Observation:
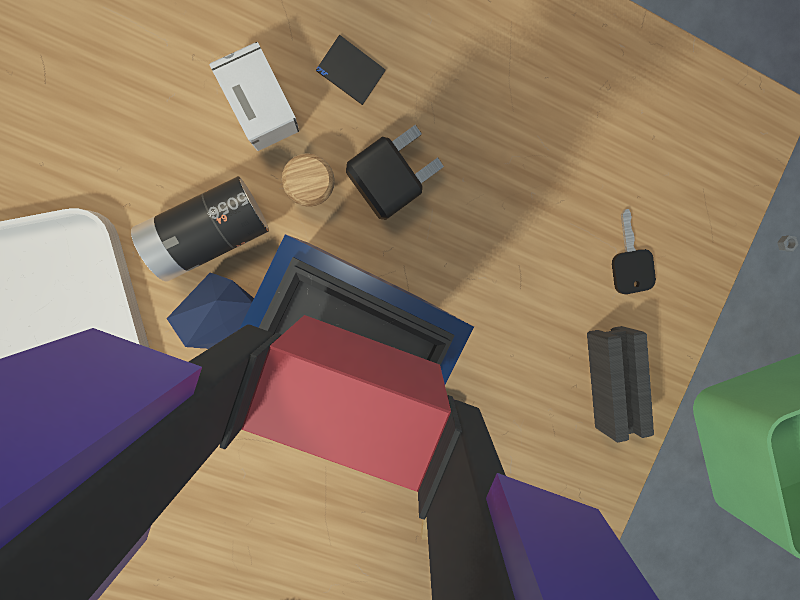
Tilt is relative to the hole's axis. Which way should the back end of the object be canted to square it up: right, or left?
It should be canted right.
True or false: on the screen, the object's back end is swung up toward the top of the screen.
False
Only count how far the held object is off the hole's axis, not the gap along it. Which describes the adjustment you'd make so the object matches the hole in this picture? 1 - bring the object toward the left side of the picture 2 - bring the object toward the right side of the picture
1
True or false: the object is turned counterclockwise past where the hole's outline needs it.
True
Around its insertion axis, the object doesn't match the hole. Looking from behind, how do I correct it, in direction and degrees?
Clockwise by 6.1°
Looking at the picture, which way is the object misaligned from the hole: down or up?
Down
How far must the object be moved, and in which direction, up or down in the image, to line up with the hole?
4.6 mm up
